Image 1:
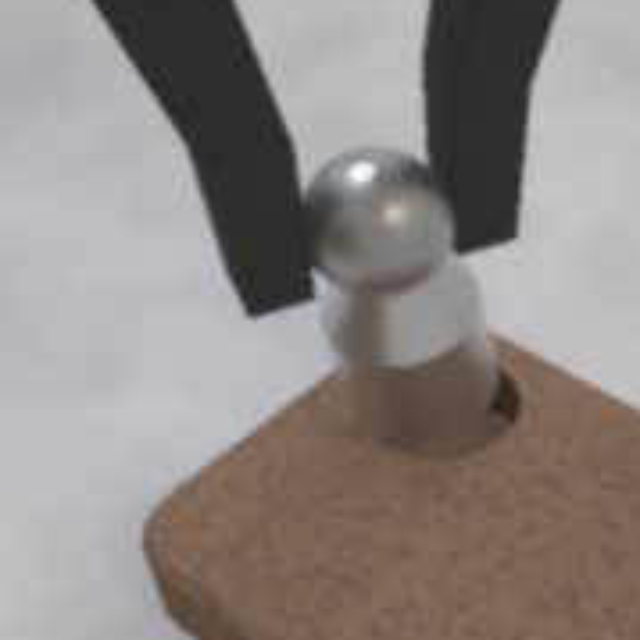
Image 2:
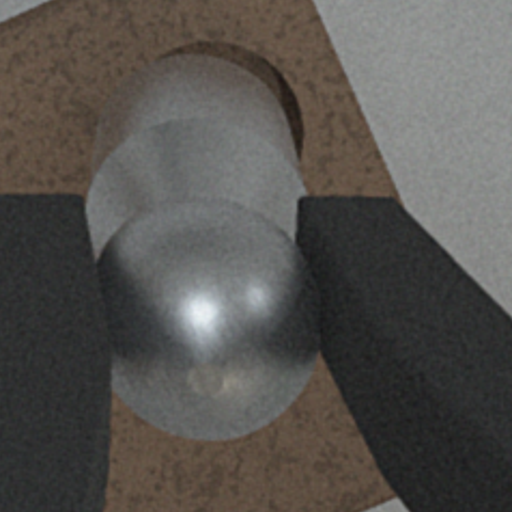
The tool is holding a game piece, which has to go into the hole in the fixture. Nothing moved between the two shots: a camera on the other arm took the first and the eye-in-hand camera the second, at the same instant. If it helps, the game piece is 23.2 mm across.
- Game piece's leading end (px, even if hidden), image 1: [423, 383]
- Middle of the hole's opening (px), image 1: [447, 406]
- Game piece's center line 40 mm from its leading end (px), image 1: [376, 218]
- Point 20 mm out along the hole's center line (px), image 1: [432, 314]
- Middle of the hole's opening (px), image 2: [209, 134]
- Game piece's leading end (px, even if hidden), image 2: [192, 145]
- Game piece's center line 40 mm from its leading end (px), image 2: [202, 318]
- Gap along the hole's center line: 6.6 mm
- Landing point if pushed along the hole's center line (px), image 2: [185, 133]
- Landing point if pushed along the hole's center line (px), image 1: [428, 412]

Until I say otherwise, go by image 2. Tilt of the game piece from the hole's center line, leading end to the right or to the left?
Right

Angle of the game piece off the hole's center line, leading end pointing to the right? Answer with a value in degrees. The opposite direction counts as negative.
7

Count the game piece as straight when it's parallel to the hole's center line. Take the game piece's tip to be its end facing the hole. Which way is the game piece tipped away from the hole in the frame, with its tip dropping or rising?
rising

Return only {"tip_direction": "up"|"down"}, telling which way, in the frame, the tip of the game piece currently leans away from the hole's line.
{"tip_direction": "up"}

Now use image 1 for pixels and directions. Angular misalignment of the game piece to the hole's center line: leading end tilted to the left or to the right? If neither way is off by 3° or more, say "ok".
Right
